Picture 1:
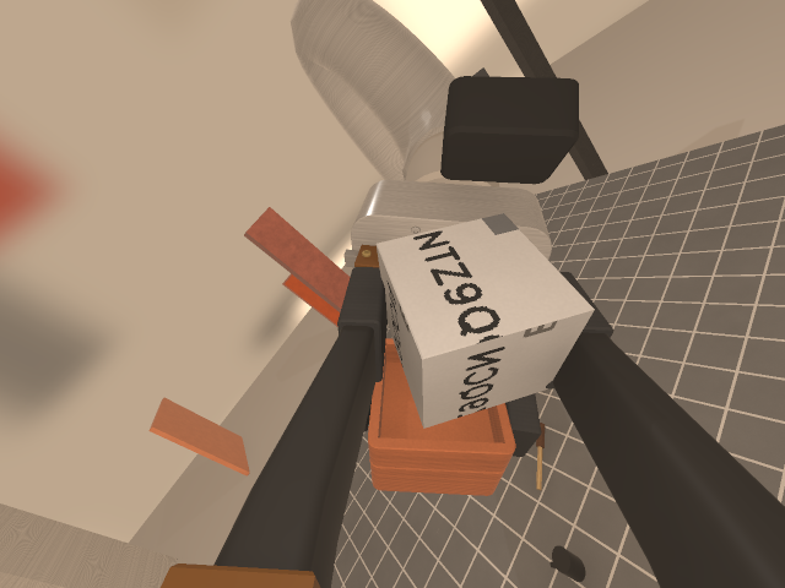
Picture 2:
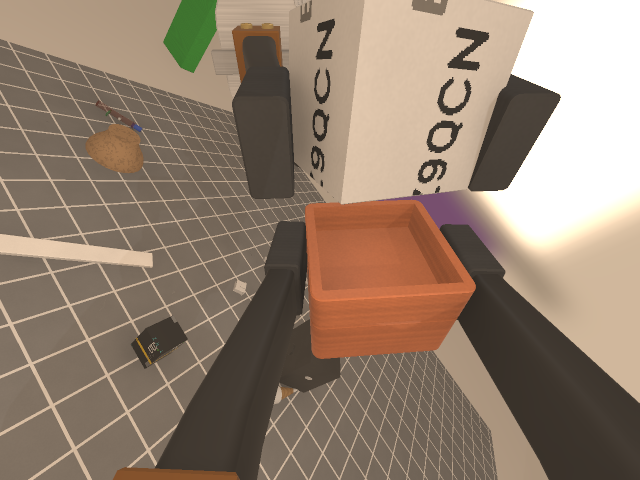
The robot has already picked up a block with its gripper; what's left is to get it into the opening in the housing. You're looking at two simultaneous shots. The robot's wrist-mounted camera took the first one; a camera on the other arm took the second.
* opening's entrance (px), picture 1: (437, 386)
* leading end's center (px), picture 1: (459, 354)
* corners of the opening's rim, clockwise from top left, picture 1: (385, 343), (483, 347), (505, 443), (377, 437)
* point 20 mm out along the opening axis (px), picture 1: (442, 349)
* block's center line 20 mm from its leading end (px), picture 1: (465, 312)
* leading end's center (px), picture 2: (369, 172)
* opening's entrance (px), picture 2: (377, 239)
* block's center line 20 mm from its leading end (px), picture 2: (382, 90)
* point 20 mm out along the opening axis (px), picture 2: (387, 184)
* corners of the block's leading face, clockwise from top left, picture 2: (288, 157), (385, 153), (466, 190), (340, 205)
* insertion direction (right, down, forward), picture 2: [-0.01, 0.75, 0.66]
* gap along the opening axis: 21.9 mm
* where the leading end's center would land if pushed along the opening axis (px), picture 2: (360, 232)
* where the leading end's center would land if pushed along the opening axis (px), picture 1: (451, 396)
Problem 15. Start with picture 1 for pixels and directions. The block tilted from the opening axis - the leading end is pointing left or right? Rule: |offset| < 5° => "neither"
neither
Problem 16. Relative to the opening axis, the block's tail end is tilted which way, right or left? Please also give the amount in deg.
2° left
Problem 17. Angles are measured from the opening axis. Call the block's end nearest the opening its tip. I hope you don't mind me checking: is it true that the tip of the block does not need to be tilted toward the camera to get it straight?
No
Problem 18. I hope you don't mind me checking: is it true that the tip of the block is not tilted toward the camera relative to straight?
Yes
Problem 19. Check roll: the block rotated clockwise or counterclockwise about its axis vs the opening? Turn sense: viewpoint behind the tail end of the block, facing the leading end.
counterclockwise
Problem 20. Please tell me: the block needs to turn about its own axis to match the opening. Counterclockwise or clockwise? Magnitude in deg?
18° clockwise
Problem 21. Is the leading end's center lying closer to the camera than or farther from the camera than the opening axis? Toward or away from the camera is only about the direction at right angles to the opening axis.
closer
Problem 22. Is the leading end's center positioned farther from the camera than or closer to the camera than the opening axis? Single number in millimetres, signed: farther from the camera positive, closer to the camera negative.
-2.5
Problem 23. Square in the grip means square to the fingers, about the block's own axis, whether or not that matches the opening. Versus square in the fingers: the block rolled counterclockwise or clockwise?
counterclockwise
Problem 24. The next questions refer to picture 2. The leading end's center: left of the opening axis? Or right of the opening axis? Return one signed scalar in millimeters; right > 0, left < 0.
-5.7
